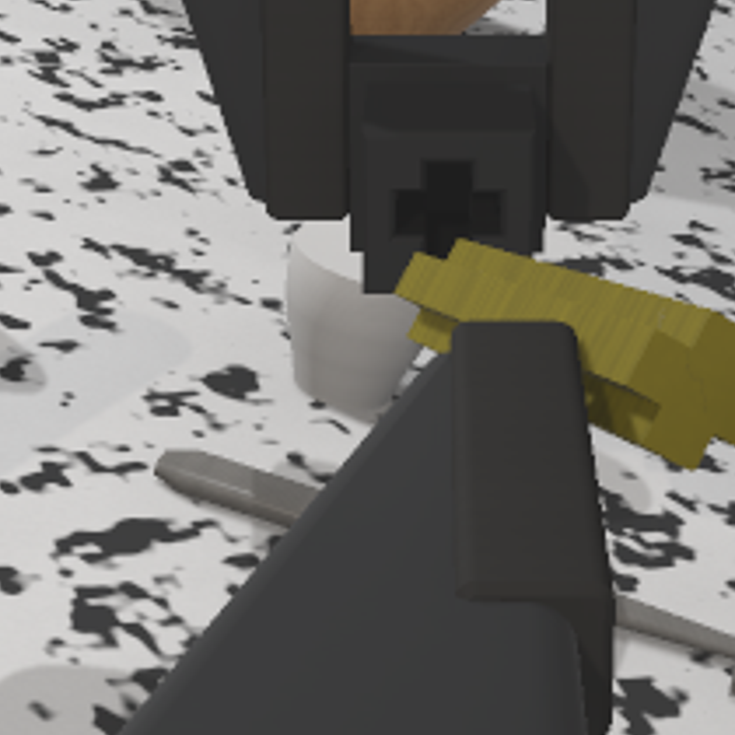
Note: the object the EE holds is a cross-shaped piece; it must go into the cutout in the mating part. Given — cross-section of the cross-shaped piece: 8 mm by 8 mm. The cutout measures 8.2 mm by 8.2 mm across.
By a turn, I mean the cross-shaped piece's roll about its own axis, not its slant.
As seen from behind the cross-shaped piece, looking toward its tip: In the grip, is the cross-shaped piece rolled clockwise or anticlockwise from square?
clockwise
